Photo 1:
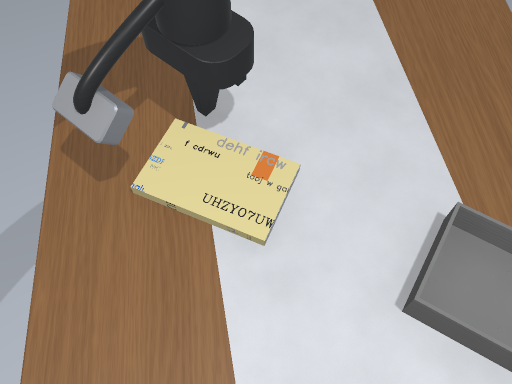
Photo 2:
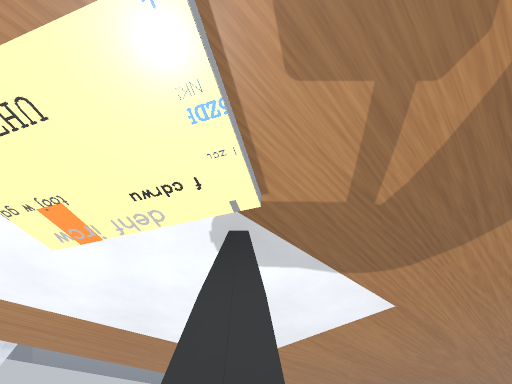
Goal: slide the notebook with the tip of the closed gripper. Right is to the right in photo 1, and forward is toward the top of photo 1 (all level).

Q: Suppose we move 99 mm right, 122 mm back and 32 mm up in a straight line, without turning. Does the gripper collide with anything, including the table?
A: No
